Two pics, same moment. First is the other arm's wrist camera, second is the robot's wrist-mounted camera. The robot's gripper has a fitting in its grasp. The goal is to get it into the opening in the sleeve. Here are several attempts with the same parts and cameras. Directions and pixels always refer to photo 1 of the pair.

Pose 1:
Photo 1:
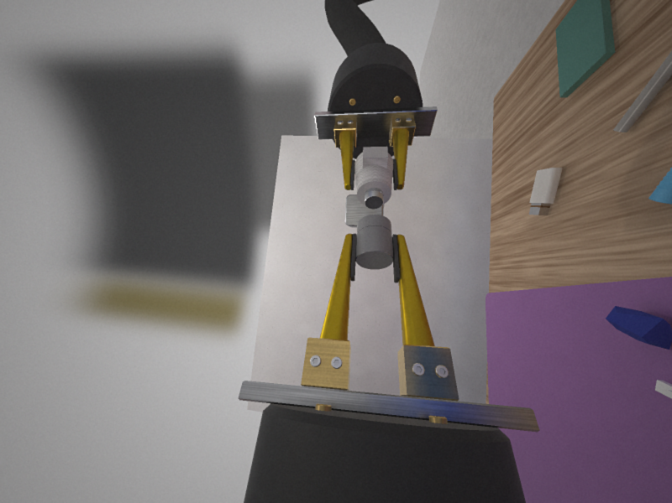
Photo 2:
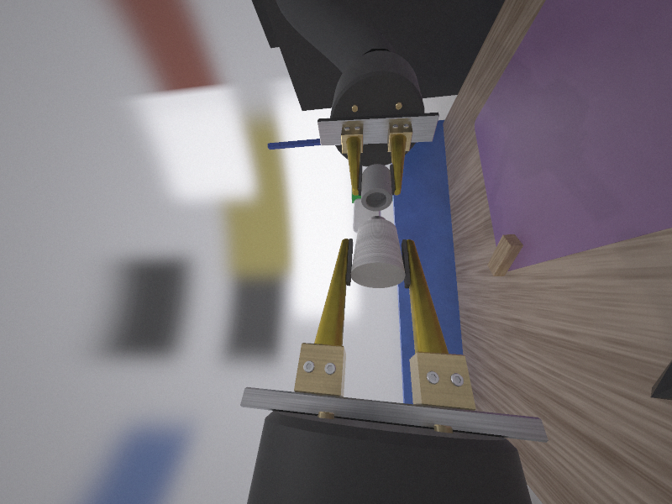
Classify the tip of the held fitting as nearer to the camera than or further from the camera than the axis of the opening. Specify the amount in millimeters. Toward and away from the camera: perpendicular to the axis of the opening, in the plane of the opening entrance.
0.0 mm
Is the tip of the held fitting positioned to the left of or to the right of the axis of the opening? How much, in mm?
0.0 mm
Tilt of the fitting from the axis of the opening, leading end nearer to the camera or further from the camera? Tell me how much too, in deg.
0 deg
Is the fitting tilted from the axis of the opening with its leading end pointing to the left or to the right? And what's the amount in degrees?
0 deg
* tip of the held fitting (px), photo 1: [373, 202]
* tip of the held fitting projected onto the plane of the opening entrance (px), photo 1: [374, 225]

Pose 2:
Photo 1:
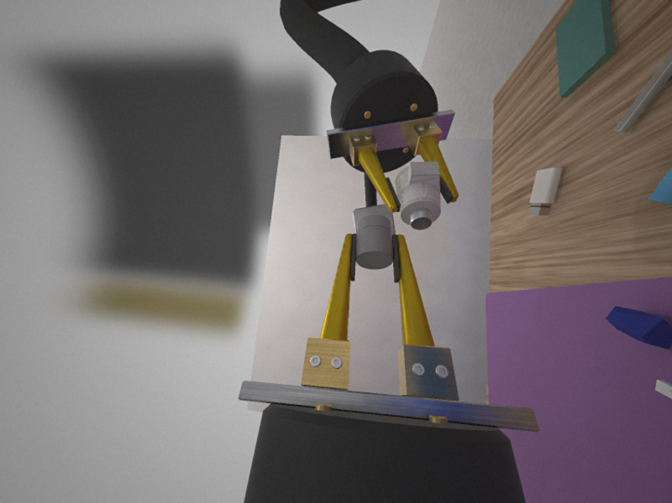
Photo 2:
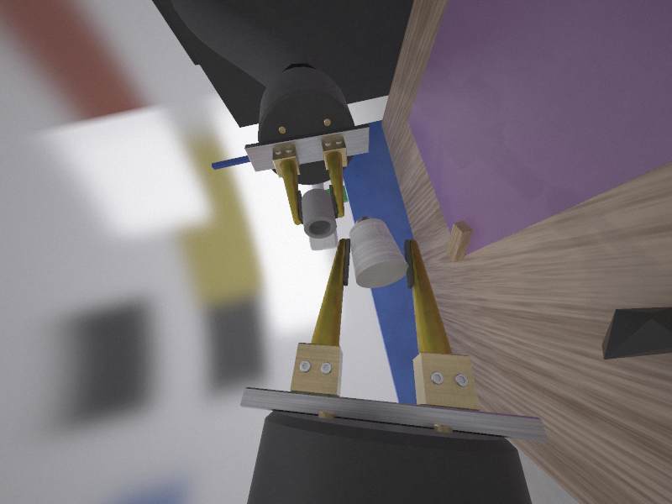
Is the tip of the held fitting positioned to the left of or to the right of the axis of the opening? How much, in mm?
right, 25.8 mm
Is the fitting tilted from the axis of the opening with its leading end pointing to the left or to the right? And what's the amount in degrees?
left, 2 deg
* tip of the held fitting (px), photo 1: [421, 223]
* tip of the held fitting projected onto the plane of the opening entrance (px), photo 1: [421, 224]

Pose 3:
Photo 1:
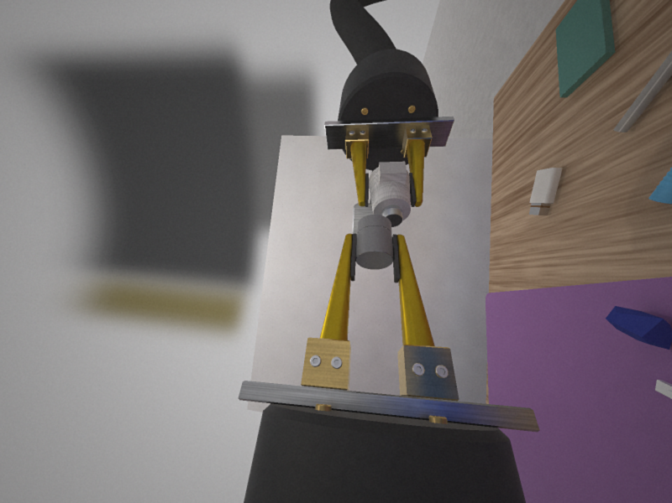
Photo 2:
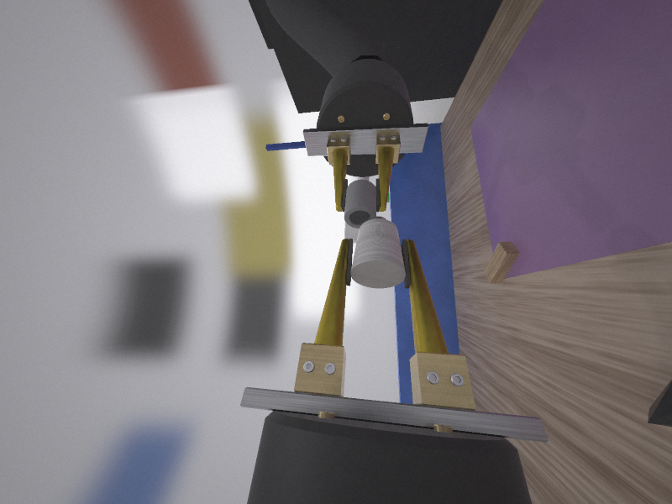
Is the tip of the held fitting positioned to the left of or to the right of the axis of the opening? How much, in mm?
right, 10.5 mm
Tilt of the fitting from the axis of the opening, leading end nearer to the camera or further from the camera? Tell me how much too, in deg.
nearer, 2 deg
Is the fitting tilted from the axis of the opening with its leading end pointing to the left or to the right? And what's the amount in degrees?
right, 2 deg
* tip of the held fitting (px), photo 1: [392, 220]
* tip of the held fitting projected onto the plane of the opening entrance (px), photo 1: [392, 225]

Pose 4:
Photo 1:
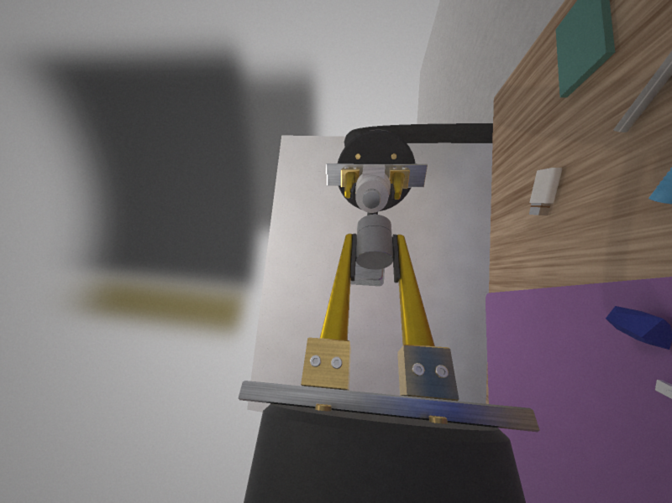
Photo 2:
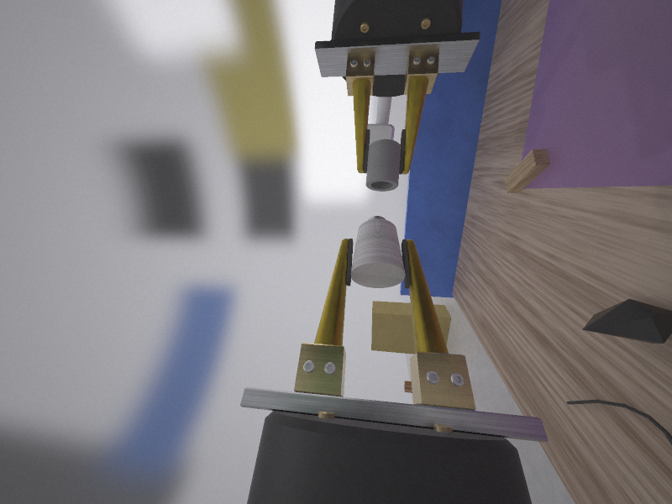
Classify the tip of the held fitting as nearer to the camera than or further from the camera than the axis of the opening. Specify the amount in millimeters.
further, 3.1 mm
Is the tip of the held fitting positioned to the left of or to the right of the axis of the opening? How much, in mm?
left, 1.5 mm
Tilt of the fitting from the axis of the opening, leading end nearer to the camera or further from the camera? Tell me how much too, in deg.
nearer, 29 deg
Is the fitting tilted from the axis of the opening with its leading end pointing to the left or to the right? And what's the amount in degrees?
left, 2 deg
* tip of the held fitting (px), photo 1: [371, 200]
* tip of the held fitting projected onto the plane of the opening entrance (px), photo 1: [371, 228]

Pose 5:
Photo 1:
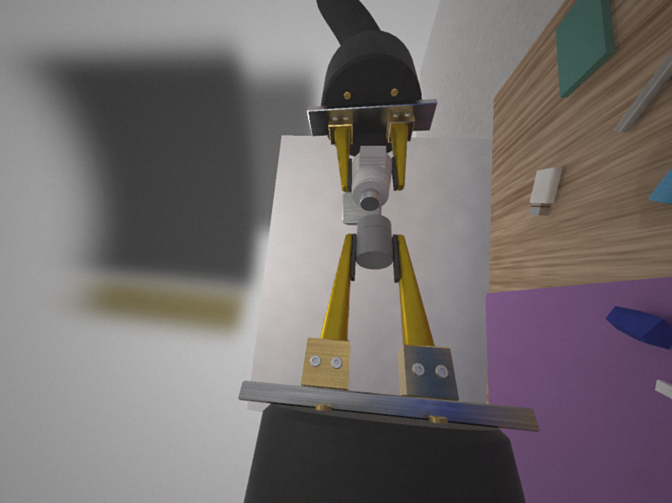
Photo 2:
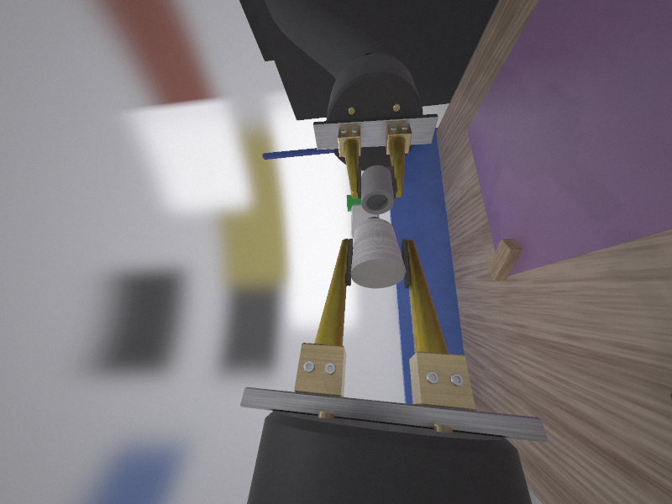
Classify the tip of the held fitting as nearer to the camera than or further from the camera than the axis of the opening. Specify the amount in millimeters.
nearer, 6.2 mm
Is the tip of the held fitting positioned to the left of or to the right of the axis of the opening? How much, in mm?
left, 2.4 mm
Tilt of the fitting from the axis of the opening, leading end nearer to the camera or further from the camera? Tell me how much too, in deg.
nearer, 3 deg
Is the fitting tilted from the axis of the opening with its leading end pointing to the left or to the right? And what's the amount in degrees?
left, 2 deg
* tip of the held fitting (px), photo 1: [369, 204]
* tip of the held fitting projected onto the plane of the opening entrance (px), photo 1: [369, 218]

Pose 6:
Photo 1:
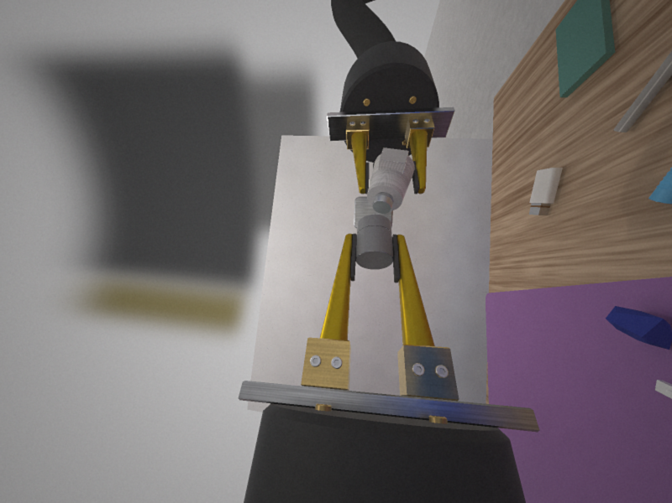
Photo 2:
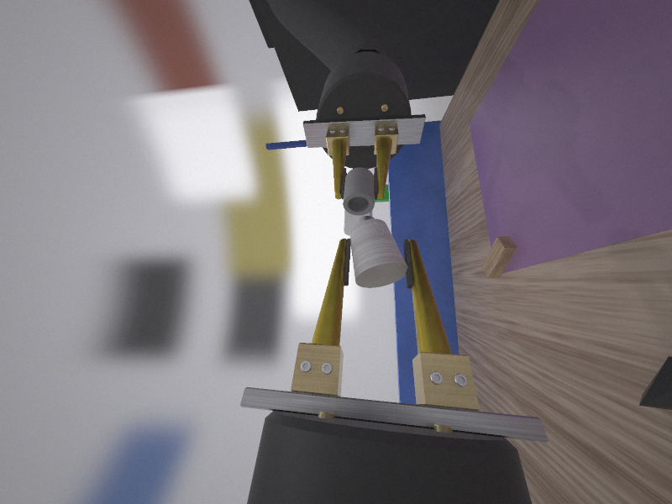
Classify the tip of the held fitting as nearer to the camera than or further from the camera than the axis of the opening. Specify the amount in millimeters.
nearer, 0.7 mm
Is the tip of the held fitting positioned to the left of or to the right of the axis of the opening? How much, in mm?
right, 4.6 mm
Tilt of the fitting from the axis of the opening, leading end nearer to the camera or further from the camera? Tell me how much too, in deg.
further, 1 deg
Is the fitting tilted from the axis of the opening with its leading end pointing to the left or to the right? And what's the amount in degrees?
left, 14 deg
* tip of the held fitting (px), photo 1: [381, 207]
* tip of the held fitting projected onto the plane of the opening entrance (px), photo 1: [382, 224]
